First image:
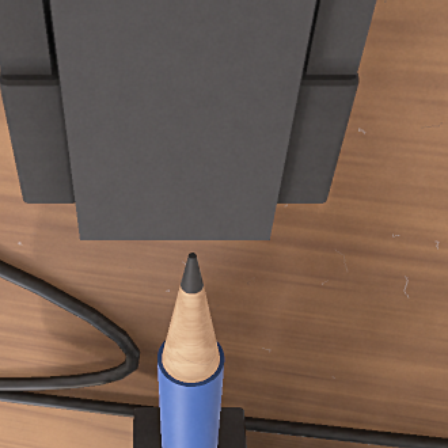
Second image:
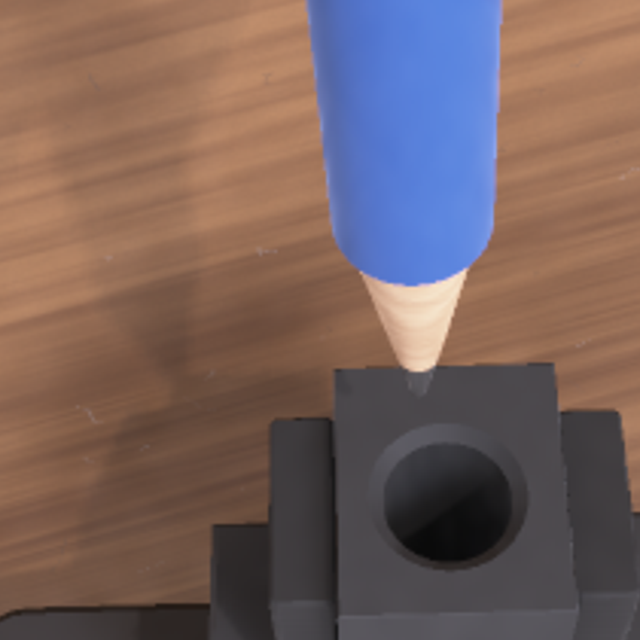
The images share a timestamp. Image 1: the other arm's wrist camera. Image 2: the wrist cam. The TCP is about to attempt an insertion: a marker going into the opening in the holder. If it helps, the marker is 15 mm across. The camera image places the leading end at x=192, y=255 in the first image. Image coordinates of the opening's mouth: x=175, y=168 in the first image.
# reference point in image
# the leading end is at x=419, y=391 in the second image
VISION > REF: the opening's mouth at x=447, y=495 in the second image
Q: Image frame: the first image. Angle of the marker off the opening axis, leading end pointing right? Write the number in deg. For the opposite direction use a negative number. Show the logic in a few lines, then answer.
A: Leading end at x=192, y=255
50 mm back along its center line: x=190, y=390
If it were straight, that would be at x=183, y=387
The difference has a component of 6.7 px right
At about 4.19 px/mm, that's 6.7 / 4.19 = 1.6 mm
Its tail end leans asin(1.6 / 50) = 2° that way, so its leading end points left
Answer: -2
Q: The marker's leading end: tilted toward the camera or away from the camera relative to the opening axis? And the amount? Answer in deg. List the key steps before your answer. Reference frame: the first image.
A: Leading end at x=192, y=255
50 mm back along its center line: x=190, y=390
If it were straight, that would be at x=183, y=387
The difference has a component of 3.3 px toward the camera
At about 3.68 px/mm, that's 3.3 / 3.68 = 0.9 mm
Its tail end leans asin(0.9 / 50) = 1° that way, so its leading end points away from the camera
Answer: away, 1°
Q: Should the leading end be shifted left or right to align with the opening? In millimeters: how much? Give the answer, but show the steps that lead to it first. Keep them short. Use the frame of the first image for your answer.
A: Leading end at x=192, y=255, opening at x=175, y=168
Gap along the axis ≈ 23.9 mm
Pushed straight in, it lands at x=198, y=161
Its miss has a component of 22.4 px right
Scale that way ≈ 6.31 px/mm
Offset = 22.4 / 6.31 = 3.5 mm
Answer: left, 3.5 mm
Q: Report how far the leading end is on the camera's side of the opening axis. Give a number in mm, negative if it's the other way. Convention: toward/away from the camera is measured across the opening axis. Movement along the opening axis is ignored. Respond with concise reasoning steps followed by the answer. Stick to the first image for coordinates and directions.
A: The first image: leading end at x=192, y=255, opening at x=175, y=168
The second image: leading end at x=419, y=391, opening at x=447, y=495
Let g be the gap along the axis, d the offset away from the first image's camera, and s the offset to the right in the first image
s ≈ 3.5 mm
In the first image it looks 15.8 mm out along the axis: 0.71 g - 0.7 d + 0.01 s = 15.8
In the second image it looks 11.0 mm out along the axis: 0.42 g + 0.9 d - 0.15 s = 11.0
Solving: g = 23.9 mm, d = 1.7 mm
Answer: -1.7
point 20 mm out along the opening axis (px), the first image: x=173, y=248
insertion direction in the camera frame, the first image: [0.00, -0.56, -0.83]
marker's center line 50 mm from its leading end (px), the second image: x=408, y=121
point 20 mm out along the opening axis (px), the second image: x=452, y=418
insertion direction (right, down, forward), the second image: [0.02, 0.55, 0.83]
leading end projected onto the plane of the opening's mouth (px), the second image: x=417, y=484
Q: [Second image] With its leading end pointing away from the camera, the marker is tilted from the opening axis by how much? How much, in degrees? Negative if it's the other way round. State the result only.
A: 1
